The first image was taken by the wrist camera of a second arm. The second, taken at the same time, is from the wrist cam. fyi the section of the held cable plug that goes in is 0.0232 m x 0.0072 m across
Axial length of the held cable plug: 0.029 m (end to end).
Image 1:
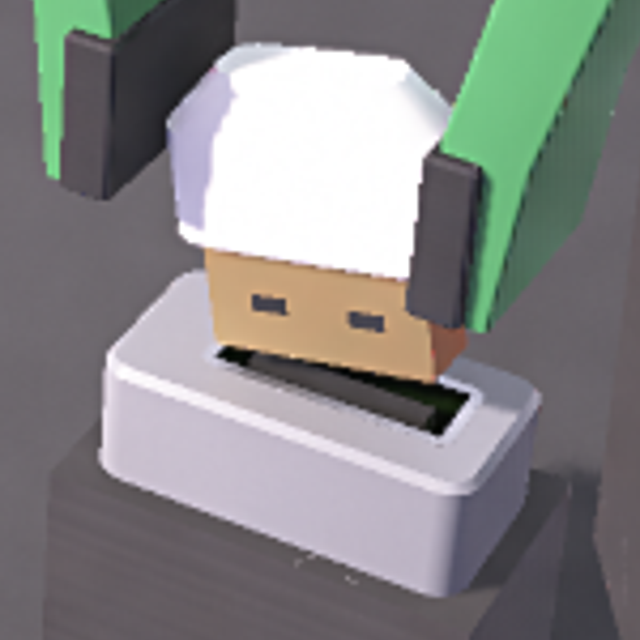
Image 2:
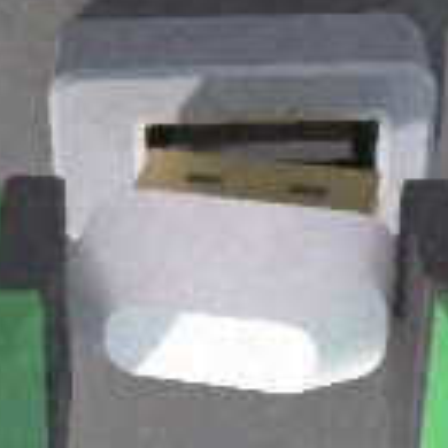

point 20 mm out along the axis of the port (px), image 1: (361, 203)
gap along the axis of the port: 5 mm
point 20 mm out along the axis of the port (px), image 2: (271, 259)
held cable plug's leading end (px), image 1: (339, 346)

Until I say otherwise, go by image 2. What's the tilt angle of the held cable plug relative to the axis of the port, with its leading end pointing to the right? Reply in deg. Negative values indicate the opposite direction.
12

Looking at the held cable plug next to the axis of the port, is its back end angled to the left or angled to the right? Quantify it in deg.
12° left

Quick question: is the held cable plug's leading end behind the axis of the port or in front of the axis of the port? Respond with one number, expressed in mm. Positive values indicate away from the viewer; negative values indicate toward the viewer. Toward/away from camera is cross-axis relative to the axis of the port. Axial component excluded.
2

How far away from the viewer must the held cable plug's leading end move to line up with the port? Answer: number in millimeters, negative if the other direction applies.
-2
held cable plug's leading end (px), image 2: (264, 190)
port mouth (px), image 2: (261, 155)
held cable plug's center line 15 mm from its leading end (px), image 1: (325, 206)
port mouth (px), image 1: (342, 376)
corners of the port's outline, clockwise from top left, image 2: (144, 124), (379, 119), (376, 185), (147, 191)

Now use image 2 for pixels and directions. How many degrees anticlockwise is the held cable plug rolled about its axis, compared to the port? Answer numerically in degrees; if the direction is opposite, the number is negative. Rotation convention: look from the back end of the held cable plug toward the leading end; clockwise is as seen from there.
-2

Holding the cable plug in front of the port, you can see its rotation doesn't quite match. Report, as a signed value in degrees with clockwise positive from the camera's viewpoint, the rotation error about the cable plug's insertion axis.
+2 degrees
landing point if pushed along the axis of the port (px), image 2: (262, 168)
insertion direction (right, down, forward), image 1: [-0.04, 0.83, 0.56]

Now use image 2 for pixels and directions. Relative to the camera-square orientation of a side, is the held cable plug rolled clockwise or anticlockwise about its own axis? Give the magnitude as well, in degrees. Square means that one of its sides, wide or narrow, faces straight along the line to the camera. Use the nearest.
15° anticlockwise
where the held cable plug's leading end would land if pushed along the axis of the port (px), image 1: (335, 384)
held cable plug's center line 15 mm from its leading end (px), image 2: (238, 265)

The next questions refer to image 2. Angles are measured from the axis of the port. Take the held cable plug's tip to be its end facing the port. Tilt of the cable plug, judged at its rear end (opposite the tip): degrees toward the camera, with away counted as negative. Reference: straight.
3°

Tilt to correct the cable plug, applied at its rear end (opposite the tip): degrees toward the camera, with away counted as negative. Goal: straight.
-3°
